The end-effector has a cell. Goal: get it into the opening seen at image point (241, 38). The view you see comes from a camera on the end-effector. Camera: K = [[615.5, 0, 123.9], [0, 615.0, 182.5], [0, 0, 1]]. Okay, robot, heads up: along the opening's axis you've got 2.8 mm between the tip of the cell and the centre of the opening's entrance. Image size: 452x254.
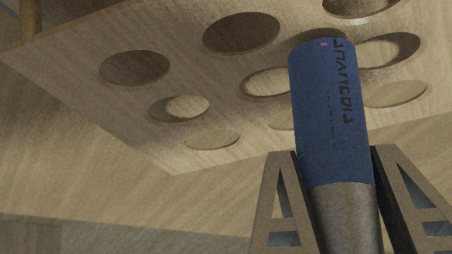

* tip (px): (320, 54)
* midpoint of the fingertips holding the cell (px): (328, 154)
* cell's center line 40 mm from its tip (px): (341, 230)
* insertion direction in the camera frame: [-0.06, -0.94, 0.33]
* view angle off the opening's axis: 58.9 deg
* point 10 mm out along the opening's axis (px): (247, 79)
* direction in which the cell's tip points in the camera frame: [0.01, -0.94, 0.35]
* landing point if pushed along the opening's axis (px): (318, 43)
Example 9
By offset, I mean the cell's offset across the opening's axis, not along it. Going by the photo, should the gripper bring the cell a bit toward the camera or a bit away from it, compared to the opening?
A bit toward the camera, 9.2 mm.
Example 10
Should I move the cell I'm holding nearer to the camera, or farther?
I should move it nearer.
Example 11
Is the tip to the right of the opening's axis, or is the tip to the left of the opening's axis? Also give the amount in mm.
right, 15.7 mm
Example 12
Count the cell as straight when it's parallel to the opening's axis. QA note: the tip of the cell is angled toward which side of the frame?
Right
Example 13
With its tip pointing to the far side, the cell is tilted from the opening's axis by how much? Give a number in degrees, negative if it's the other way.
+2.5
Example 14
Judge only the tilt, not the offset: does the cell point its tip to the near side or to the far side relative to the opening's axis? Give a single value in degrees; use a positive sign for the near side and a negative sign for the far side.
-2.5
